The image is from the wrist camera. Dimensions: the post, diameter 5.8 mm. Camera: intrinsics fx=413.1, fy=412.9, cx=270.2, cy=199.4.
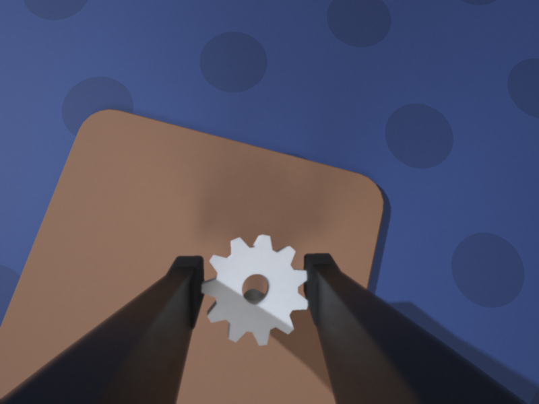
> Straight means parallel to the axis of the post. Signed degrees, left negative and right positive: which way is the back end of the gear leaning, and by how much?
+7°
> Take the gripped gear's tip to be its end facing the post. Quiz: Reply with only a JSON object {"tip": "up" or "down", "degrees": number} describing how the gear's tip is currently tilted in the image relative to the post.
{"tip": "up", "degrees": 6}
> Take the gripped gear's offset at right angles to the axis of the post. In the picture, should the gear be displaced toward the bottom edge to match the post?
Yes
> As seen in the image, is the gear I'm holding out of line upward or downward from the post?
upward
